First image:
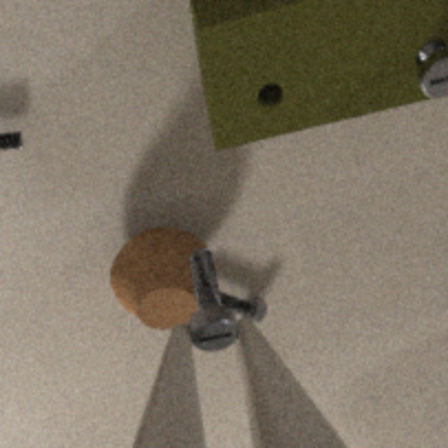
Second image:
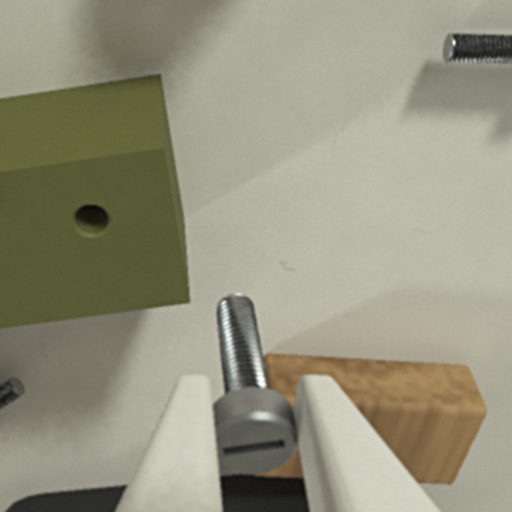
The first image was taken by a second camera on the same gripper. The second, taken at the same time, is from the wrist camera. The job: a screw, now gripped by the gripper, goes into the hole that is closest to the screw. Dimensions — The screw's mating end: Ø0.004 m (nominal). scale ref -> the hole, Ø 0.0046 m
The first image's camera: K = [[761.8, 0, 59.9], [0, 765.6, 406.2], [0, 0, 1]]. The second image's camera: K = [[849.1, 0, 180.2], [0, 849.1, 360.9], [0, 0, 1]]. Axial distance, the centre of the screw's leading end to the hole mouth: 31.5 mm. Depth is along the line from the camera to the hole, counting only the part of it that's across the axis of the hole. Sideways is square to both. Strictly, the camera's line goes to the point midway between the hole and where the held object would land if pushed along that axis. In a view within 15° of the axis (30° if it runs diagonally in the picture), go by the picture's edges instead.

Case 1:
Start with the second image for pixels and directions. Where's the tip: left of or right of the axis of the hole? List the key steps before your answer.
Tip at (235, 308), hole at (91, 221)
Gap along the axis ≈ 31.5 mm
Pushed straight in, it lands at (214, 158)
Its miss has a component of 124.0 px right
Scale that way ≈ 7.59 px/mm
Offset = 124.0 / 7.59 = 16.3 mm
Answer: right

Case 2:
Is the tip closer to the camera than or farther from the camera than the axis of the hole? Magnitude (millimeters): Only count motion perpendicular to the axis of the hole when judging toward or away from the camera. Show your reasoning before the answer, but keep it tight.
The second image: tip at (235, 308), hole at (91, 221)
The first image: tip at (201, 255), hole at (270, 95)
Let g be the gap along the axis, d the offset away from the second image's camera, and s the offset to the right in the second image
s ≈ 16.3 mm
In the second image it looks 7.2 mm out along the axis: 0.53 g + 0.84 d - 0.11 s = 7.2
In the first image it looks 20.1 mm out along the axis: 0.55 g - 0.79 d - 0.28 s = 20.1
Solving: g = 31.6 mm, d = -9.2 mm
Answer: 9.2 mm closer
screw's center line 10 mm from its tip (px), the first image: (207, 296)
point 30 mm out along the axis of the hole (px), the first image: (301, 196)
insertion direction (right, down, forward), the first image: [0.00, -0.80, 0.61]
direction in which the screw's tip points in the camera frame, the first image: [0.00, -0.80, 0.61]
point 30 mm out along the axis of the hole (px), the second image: (79, 369)
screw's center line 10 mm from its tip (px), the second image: (244, 375)
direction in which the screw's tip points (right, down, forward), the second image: [-0.03, -0.66, 0.75]
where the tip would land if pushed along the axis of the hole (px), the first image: (182, 148)
